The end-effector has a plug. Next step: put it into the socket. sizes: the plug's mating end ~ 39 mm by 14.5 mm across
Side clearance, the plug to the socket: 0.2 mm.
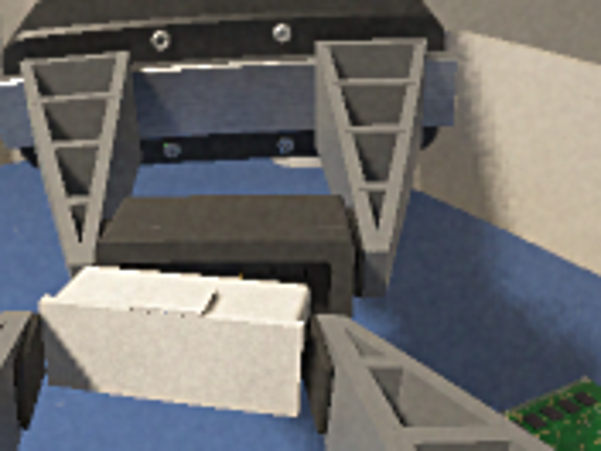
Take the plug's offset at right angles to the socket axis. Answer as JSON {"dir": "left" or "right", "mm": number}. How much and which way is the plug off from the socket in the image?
{"dir": "left", "mm": 4.9}

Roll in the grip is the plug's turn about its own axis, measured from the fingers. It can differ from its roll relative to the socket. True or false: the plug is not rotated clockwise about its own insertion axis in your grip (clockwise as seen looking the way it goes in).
True

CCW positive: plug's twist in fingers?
+2.1°

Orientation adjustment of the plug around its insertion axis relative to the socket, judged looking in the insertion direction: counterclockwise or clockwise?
counterclockwise

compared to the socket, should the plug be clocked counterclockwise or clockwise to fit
counterclockwise

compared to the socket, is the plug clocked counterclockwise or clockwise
clockwise

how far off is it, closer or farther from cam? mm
closer, 2.5 mm

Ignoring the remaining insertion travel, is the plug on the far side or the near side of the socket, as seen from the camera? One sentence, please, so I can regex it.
It is on the near side.

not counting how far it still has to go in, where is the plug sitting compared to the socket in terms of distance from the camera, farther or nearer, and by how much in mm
nearer, 2.5 mm

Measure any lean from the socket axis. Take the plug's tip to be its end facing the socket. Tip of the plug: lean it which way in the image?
Left

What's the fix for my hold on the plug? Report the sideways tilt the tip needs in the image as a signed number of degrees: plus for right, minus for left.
-8.4°
